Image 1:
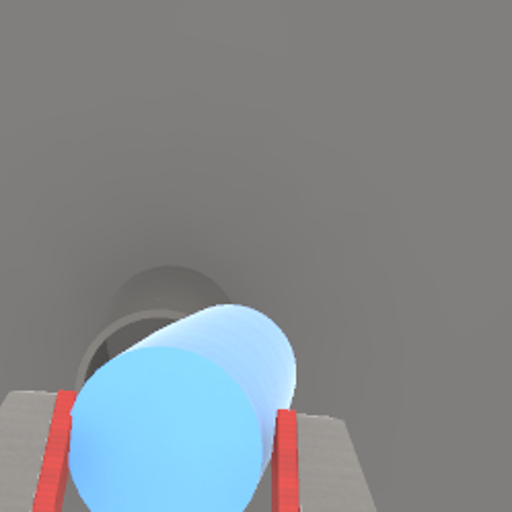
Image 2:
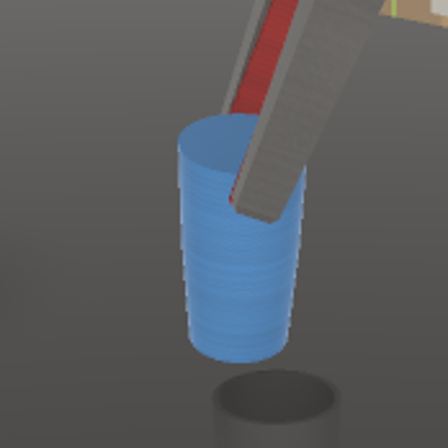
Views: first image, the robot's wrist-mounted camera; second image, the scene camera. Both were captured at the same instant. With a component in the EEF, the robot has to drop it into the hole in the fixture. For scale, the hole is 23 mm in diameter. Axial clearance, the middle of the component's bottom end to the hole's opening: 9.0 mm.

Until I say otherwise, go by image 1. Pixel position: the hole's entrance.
(158, 392)
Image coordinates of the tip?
(230, 370)
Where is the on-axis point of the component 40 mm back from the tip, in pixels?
(168, 441)
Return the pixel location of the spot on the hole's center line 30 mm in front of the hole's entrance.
(147, 445)
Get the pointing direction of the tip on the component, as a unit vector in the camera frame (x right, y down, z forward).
[0.18, 0.02, 0.98]
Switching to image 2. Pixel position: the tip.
(238, 335)
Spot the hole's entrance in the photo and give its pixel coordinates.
(277, 396)
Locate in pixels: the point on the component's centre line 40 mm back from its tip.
(242, 156)
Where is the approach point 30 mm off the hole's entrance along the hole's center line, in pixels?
(276, 253)
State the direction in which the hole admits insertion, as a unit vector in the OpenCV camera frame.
[-0.04, 0.90, 0.42]
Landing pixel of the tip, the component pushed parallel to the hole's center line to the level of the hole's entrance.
(239, 376)
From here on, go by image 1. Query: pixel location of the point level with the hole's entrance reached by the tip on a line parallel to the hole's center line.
(230, 358)
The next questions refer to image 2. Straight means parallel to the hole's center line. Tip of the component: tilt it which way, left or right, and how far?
2° to the right
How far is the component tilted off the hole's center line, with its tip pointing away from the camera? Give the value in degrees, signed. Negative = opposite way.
+11
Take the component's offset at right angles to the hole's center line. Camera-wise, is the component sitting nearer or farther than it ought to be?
farther
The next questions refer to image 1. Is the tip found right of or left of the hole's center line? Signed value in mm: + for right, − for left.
+11.1
